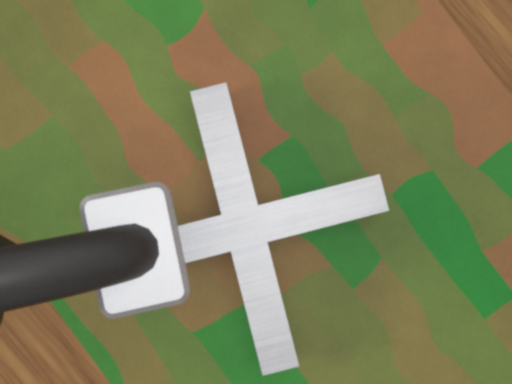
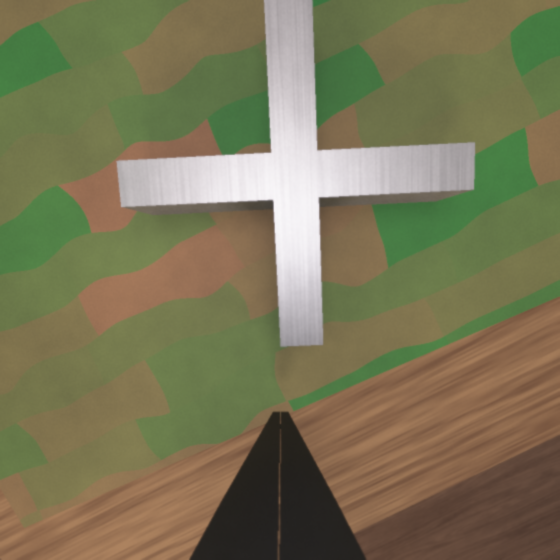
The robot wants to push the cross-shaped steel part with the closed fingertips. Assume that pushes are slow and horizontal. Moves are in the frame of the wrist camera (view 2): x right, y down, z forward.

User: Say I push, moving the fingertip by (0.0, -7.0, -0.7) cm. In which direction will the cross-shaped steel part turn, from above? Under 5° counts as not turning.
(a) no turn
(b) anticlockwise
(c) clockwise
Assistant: a
